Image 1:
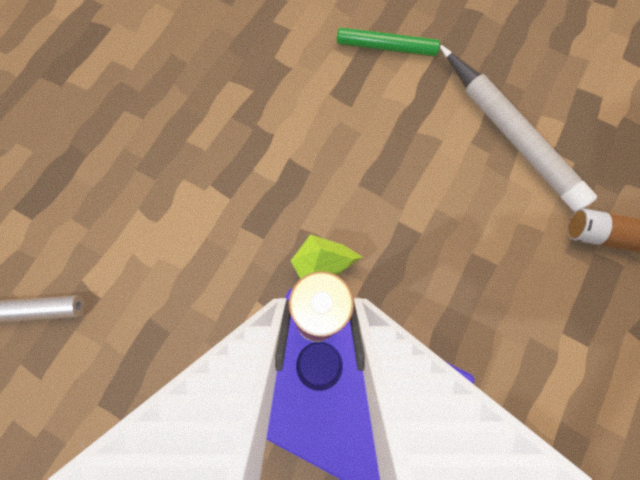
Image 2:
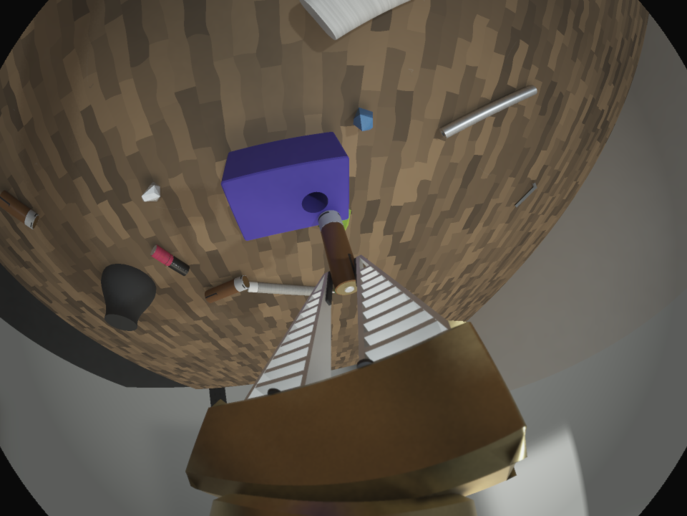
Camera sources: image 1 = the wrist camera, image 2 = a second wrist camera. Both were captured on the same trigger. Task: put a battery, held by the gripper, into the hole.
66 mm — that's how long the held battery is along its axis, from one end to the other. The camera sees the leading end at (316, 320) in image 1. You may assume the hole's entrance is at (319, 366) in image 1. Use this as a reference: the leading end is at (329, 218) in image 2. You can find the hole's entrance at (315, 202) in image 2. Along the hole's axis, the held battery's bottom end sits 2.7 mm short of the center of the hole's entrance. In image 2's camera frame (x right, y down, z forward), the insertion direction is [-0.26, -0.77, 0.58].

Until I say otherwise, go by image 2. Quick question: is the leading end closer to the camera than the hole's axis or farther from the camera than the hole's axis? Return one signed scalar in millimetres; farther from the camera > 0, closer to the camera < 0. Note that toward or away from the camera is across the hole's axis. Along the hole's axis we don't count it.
17.8

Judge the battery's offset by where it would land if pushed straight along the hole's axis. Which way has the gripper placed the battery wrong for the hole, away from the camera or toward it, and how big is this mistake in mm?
Away from the camera, 17.8 mm.

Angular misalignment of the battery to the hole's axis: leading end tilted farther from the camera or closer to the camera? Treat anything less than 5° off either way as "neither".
neither

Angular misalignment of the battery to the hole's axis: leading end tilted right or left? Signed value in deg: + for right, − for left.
1

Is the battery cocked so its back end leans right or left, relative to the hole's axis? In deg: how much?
Left, 1°

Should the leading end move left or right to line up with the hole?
Left

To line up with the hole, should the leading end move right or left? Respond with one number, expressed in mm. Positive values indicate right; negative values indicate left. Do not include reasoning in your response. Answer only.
-6.8

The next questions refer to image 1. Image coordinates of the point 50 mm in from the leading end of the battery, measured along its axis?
(319, 308)

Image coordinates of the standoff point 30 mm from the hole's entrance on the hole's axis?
(319, 368)

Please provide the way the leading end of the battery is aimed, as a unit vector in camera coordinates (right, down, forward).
[-0.03, 0.26, 0.96]

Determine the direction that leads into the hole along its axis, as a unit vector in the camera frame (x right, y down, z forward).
[0.00, 0.27, 0.96]

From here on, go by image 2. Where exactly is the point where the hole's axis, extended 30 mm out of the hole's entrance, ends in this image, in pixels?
(323, 230)

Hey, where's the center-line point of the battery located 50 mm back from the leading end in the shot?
(343, 269)

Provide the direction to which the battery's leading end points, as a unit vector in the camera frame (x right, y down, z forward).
[-0.23, -0.78, 0.58]

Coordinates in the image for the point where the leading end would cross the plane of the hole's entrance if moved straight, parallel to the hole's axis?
(328, 216)

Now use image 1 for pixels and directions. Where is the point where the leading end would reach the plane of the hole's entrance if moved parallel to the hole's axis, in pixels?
(316, 320)

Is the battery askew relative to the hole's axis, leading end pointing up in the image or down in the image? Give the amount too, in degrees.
0°
